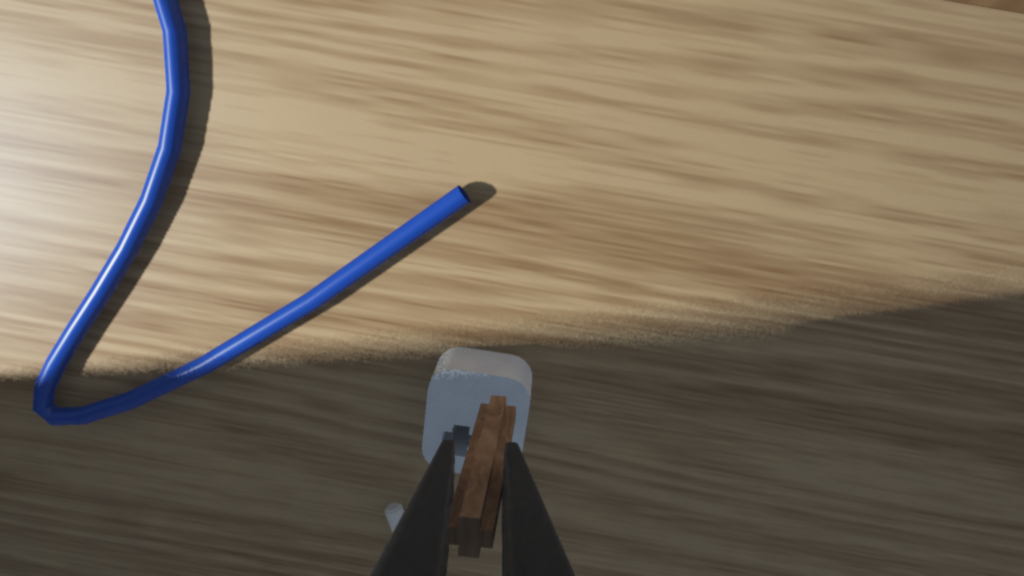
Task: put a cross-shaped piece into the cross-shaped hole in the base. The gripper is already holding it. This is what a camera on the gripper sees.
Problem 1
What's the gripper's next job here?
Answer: Twist the cross-shaped piece 4.9° clockwise, as seen from its back end. Move the cross-shaped piece 9.0 mm left and 18.1 mm away from the camera. Then push it straight in.
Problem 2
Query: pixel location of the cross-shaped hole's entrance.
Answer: [459, 441]
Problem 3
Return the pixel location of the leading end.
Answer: [498, 411]
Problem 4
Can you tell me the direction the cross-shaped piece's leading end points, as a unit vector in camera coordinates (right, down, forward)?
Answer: [0.09, -0.33, 0.94]
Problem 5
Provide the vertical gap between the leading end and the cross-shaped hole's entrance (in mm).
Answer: 10.0
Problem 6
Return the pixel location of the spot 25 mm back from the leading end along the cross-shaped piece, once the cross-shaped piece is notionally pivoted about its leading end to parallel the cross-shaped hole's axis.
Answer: [489, 462]
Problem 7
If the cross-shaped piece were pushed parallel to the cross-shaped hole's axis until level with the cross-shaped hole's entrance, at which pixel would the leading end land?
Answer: [501, 394]
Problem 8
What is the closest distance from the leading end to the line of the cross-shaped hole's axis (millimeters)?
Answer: 20.2
